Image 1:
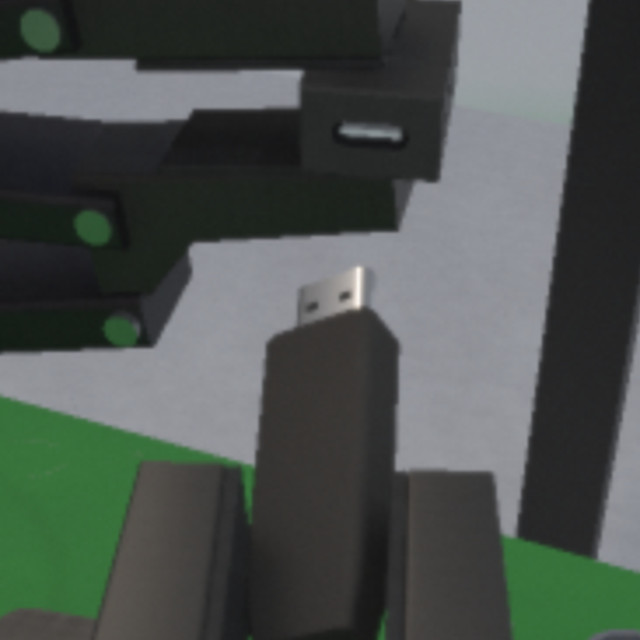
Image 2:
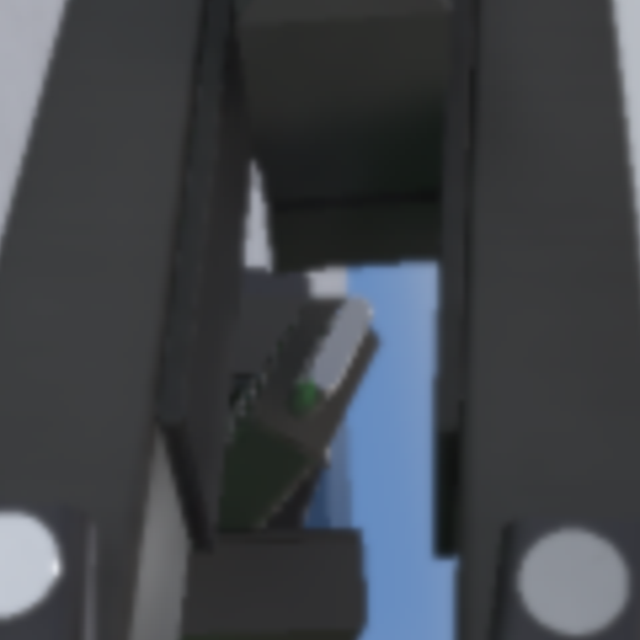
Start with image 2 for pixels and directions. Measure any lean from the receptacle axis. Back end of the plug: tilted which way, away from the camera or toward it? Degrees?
Away from the camera, 5°
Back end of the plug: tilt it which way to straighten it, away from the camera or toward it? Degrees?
Toward the camera, 5°
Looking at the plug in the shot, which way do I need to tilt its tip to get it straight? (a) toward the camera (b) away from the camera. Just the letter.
b
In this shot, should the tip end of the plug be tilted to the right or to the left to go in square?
It should be tilted to the left.
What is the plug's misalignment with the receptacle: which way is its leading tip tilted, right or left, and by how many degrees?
Right, 17 degrees
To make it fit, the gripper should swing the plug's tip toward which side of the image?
Left
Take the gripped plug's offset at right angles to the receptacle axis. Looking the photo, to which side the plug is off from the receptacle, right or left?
Left
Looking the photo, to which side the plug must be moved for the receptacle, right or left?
Right
